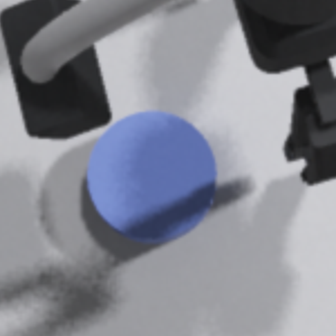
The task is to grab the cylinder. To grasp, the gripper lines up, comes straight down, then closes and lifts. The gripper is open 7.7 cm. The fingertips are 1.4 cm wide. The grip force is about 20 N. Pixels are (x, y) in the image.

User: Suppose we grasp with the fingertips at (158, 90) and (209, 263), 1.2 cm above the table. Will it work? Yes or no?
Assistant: Yes
